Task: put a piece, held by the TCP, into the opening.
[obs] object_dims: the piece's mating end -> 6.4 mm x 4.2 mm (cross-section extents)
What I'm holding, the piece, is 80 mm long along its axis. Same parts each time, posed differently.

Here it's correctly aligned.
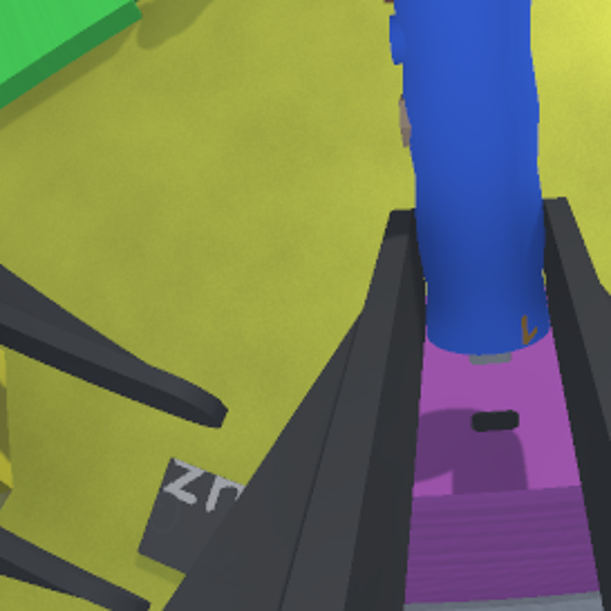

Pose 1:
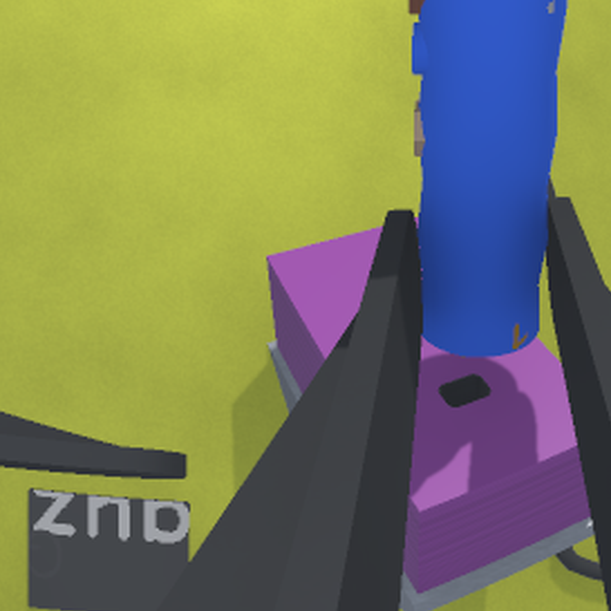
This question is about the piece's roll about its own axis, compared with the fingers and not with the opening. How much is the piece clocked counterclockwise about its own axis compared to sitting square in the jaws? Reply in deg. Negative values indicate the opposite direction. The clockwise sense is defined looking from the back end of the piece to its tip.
-1
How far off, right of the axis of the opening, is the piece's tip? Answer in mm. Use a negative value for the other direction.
1
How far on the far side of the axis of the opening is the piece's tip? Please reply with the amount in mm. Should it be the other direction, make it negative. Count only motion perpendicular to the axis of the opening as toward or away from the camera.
4
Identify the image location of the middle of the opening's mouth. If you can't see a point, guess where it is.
(464, 390)
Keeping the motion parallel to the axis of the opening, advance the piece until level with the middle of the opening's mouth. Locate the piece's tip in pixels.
(475, 371)

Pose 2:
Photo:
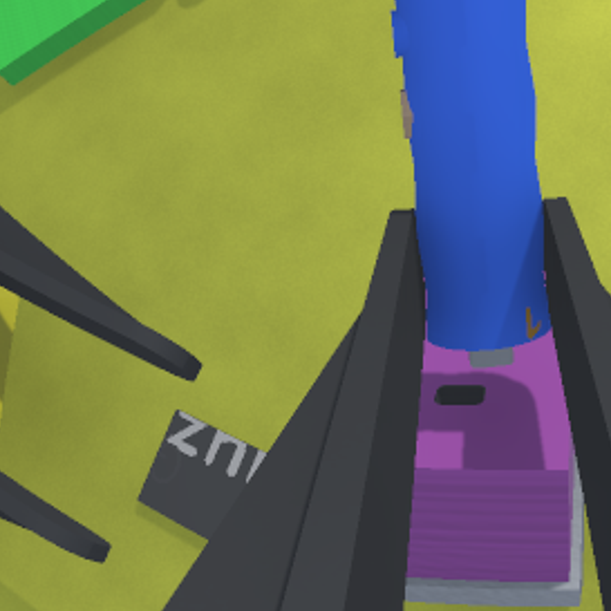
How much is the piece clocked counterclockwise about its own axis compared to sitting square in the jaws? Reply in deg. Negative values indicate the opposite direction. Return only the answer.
5
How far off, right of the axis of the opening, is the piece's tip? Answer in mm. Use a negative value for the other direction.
5
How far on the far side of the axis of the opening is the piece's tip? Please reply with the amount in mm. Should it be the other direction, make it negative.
-1
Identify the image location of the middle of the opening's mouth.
(460, 394)
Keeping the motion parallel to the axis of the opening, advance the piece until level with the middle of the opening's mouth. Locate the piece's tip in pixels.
(494, 395)

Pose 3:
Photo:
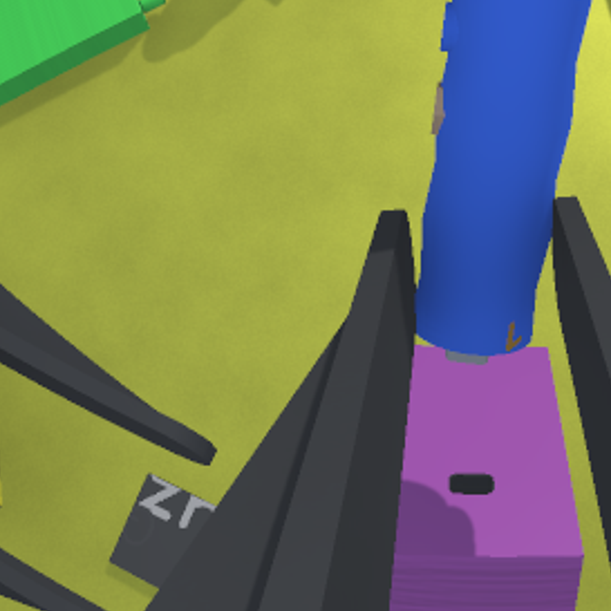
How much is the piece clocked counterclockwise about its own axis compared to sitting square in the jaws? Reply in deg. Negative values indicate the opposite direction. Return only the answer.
0
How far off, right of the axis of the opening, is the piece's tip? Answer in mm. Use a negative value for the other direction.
-1
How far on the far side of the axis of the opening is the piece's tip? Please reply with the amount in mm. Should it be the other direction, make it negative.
-1
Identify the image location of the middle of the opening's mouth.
(471, 483)
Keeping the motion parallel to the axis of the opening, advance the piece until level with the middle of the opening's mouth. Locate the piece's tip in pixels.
(462, 486)

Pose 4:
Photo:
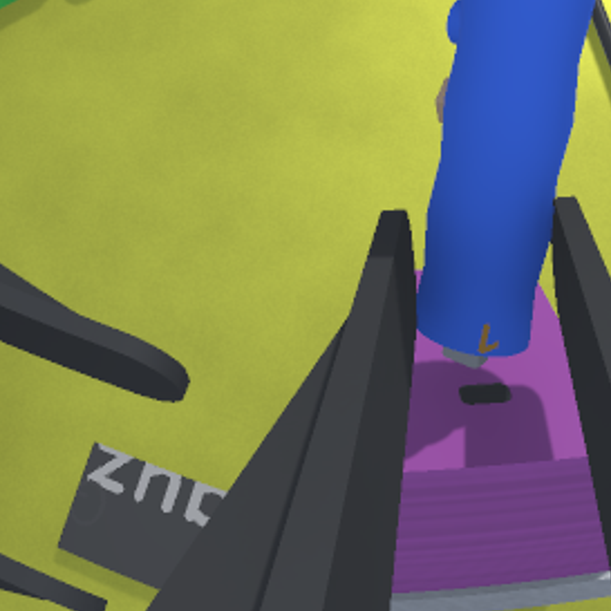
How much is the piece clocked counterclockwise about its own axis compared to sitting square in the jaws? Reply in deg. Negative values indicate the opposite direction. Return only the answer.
-30
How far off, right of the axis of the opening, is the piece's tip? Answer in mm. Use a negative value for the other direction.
-3
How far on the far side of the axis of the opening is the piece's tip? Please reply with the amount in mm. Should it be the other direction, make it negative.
4
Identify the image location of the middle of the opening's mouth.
(484, 393)
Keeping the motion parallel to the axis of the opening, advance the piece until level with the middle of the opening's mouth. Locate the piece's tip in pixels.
(464, 380)

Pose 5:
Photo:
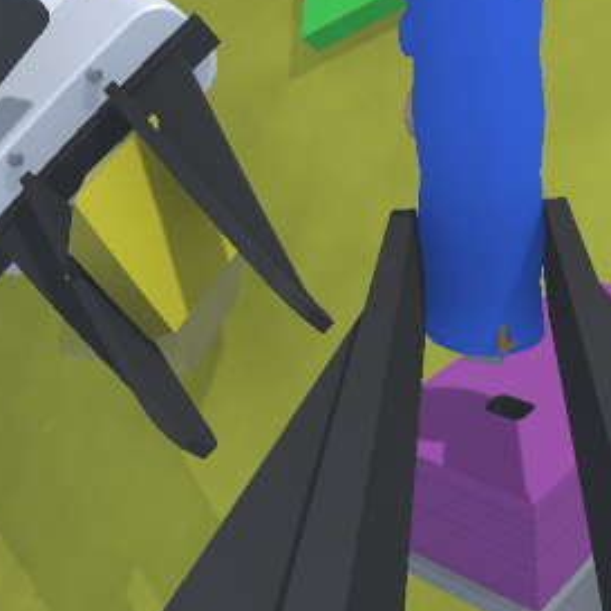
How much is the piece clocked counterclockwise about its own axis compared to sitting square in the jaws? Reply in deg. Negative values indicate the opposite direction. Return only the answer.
-22
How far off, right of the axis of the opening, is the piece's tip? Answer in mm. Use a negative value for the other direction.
-3
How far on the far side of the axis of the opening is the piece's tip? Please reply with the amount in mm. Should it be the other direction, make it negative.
-2
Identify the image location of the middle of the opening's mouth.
(509, 406)
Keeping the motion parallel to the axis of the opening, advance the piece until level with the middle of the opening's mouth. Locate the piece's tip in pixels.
(489, 415)

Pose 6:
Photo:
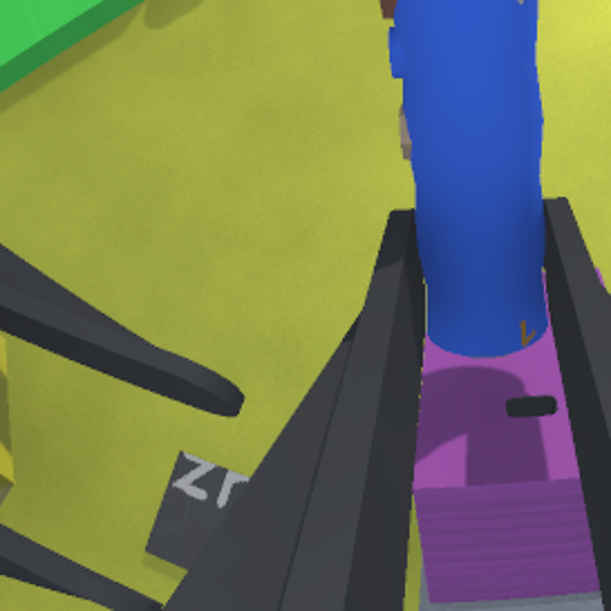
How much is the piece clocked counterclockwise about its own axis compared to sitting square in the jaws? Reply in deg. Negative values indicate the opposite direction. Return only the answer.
0
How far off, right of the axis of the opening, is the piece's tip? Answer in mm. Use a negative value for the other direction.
-6
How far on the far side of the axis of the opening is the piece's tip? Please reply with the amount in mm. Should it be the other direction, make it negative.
8
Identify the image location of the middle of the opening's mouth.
(531, 406)
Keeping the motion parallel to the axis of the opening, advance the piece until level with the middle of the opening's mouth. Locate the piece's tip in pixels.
(490, 379)

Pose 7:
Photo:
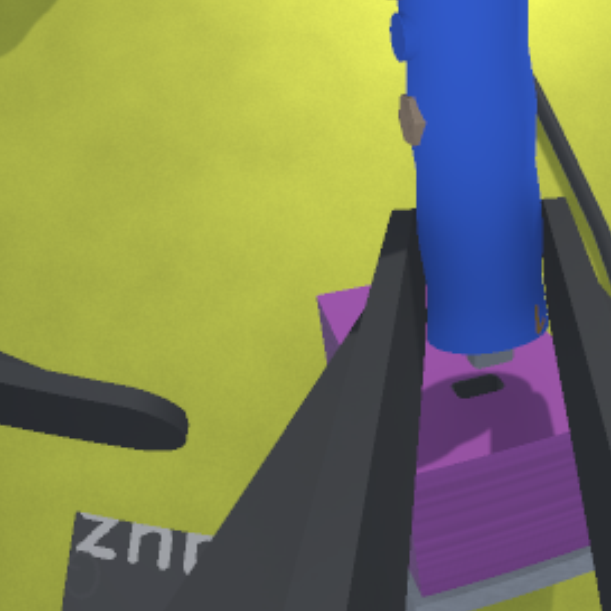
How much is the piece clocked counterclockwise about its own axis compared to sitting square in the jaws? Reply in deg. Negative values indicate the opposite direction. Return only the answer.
22
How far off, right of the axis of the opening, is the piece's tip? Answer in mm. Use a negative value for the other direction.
2
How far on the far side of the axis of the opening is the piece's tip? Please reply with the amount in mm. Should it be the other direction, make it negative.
-1
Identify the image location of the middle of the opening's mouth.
(477, 386)
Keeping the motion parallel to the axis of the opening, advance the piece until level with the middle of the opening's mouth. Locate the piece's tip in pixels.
(492, 387)
